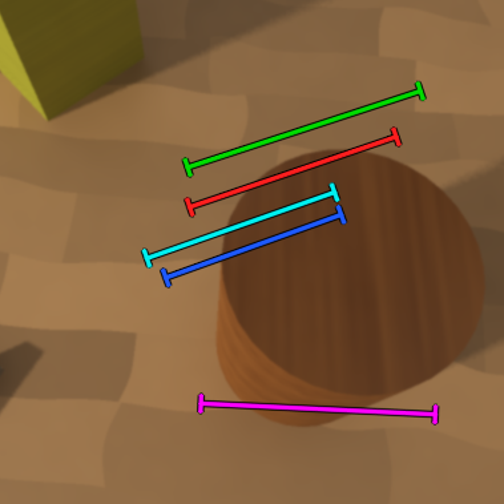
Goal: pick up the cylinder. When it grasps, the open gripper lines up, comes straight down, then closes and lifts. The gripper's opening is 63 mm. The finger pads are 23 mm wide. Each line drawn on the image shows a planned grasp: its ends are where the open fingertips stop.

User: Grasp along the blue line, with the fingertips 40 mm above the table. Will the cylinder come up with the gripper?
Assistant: No
